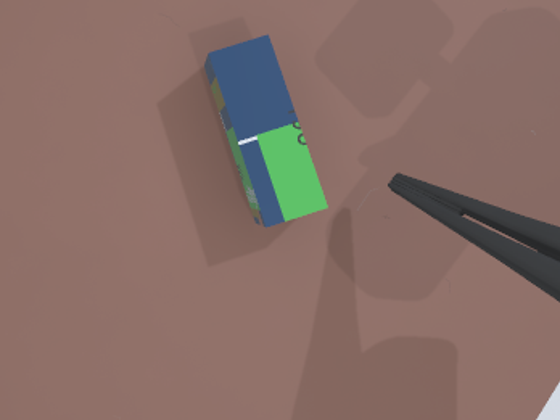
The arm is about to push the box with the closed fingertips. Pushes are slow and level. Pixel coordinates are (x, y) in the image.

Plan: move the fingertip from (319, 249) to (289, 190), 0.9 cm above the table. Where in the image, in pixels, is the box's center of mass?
(261, 131)

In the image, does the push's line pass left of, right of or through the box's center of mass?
Through it

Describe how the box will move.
It slides along with almost no turn.
